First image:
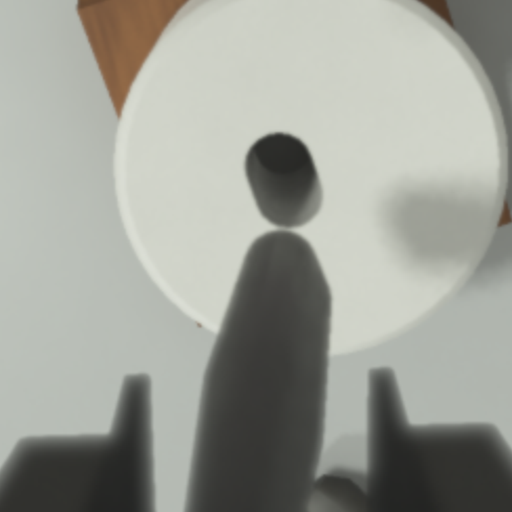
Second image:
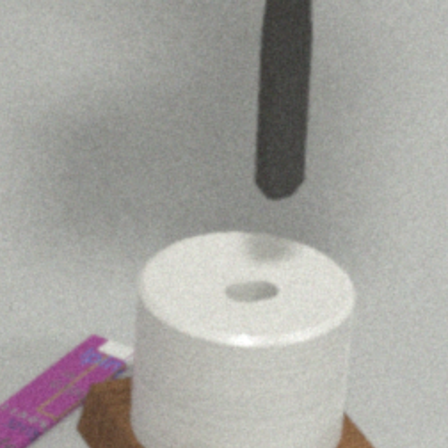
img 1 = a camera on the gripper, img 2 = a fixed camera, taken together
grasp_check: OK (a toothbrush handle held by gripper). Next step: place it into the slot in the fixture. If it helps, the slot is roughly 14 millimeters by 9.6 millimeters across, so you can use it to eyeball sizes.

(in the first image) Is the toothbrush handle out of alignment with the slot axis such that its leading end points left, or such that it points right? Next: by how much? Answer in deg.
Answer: 4 degrees right
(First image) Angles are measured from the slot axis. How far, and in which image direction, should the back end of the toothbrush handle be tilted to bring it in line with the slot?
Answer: 4° to the right
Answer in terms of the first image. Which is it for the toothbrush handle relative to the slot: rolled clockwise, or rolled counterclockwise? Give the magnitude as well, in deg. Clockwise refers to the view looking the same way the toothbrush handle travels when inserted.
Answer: 3 degrees counterclockwise
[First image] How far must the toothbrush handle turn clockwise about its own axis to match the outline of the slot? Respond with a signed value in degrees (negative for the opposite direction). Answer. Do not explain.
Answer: 3
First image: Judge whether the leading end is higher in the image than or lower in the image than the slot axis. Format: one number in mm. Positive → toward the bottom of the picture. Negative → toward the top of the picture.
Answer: 4.9
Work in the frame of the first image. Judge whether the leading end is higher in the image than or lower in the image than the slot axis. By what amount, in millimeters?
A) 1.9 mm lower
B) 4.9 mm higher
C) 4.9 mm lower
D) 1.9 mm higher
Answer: C
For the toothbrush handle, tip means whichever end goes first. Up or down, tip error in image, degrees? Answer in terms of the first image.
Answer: Down 2°
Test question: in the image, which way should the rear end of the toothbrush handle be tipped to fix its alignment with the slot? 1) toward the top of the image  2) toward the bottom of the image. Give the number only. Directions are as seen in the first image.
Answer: 2
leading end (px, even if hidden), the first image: (289, 273)
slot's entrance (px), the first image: (284, 180)
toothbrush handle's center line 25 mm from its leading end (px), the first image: (277, 338)
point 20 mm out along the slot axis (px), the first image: (288, 217)
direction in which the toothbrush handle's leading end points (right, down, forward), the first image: [-0.01, -0.22, 0.98]
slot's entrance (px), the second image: (251, 291)
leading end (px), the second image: (278, 193)
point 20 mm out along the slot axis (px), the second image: (257, 222)
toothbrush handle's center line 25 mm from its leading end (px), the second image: (283, 106)
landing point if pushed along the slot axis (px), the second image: (270, 291)
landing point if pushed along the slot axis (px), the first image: (284, 214)
